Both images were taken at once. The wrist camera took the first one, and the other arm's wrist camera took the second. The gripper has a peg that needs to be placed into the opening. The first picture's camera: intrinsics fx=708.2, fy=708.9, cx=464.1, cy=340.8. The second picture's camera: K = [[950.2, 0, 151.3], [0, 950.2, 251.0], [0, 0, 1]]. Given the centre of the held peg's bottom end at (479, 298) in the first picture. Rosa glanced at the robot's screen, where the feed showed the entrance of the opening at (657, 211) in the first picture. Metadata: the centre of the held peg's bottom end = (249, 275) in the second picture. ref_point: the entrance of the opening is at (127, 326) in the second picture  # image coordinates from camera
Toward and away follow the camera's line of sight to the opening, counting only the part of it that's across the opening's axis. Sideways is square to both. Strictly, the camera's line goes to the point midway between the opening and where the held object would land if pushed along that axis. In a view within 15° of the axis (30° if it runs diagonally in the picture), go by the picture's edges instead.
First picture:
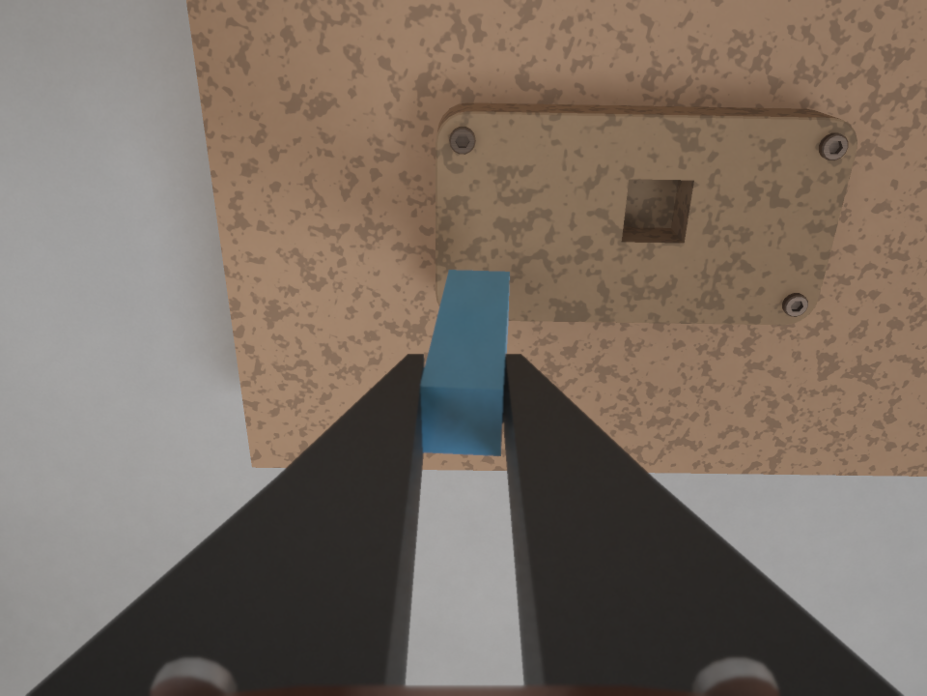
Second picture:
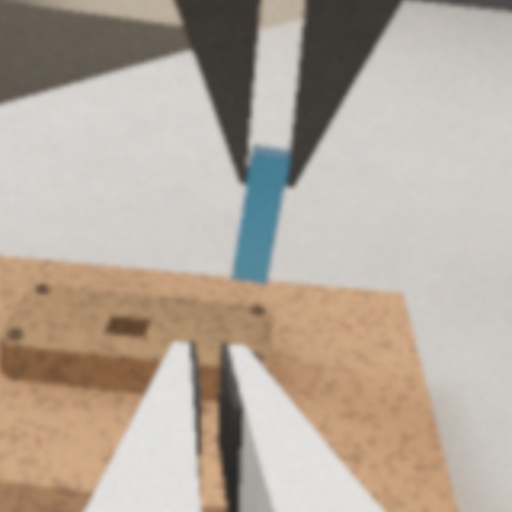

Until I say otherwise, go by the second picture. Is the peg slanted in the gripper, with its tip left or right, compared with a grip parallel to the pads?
left
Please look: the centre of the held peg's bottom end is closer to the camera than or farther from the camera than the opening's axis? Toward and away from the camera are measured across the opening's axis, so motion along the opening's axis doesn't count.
farther
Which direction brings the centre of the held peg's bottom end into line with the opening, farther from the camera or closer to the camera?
closer
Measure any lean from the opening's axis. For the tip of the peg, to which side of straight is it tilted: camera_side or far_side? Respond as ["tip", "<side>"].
["tip", "camera_side"]
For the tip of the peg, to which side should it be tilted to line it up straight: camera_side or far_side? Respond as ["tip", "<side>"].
["tip", "far_side"]
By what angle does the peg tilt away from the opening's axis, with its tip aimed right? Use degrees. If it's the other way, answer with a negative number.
-5
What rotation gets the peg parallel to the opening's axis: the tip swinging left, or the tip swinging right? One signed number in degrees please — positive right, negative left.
+5
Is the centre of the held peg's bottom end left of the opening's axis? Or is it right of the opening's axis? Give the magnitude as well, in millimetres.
38.7 mm right
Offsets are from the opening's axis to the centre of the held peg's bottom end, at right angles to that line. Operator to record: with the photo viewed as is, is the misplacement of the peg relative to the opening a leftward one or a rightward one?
Rightward
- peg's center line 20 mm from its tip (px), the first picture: (472, 347)
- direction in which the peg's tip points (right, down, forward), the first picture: [0.08, -0.48, 0.87]
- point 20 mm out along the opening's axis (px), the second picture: (129, 270)
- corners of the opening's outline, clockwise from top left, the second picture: (110, 315), (151, 319), (145, 338), (103, 334)
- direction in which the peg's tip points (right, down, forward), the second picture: [-0.13, 0.93, 0.34]
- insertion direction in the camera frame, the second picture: [-0.04, 0.92, 0.38]
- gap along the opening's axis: 16.2 mm
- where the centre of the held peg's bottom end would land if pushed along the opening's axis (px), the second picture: (245, 319)
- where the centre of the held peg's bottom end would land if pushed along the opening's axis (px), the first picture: (477, 269)
